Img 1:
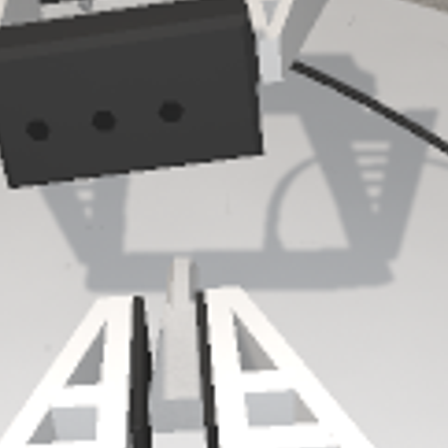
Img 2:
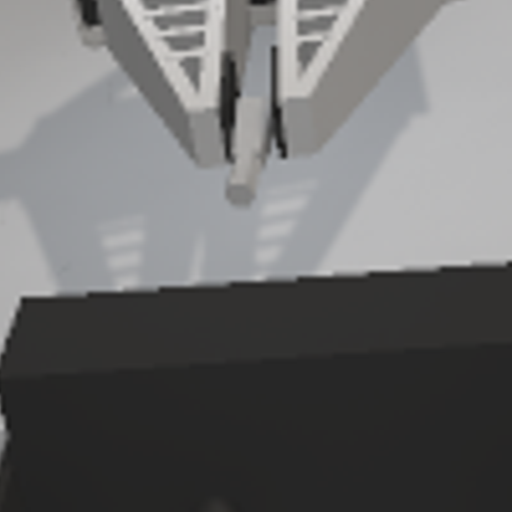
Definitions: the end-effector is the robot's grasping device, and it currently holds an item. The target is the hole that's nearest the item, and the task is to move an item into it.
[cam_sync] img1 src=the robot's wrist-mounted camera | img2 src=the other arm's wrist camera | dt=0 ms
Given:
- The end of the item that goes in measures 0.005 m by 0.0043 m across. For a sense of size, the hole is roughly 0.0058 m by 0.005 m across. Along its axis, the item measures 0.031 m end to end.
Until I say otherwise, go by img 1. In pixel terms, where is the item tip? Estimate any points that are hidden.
(183, 267)
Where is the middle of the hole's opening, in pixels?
(171, 112)
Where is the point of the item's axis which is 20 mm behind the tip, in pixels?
(179, 354)
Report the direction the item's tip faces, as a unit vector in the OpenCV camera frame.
[0.06, -0.51, 0.86]
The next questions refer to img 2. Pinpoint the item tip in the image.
(240, 195)
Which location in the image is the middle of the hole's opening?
(225, 416)
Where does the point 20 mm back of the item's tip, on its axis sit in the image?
(252, 140)
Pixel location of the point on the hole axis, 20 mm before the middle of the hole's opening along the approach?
(233, 318)
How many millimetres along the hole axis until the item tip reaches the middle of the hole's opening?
55.0 mm
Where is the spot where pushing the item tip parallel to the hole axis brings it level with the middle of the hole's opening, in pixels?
(220, 422)
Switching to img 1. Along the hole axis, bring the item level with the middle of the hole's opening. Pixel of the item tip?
(174, 114)
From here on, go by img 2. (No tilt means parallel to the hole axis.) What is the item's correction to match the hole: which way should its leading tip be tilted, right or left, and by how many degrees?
Right, 4 degrees
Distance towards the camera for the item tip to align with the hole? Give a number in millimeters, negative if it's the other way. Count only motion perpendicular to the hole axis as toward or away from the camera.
0.8
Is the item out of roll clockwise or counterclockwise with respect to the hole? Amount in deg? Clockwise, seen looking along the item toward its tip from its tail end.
Can't tell exactly from this view: somewhere between 30° clockwise and 5° counterclockwise. A closer look or another angle would help.
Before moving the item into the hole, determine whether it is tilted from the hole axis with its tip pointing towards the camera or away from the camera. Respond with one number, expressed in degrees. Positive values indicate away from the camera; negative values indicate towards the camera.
0
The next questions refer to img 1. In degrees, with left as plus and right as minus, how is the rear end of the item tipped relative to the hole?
+4°
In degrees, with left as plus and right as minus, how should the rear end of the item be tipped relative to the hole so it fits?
-4°
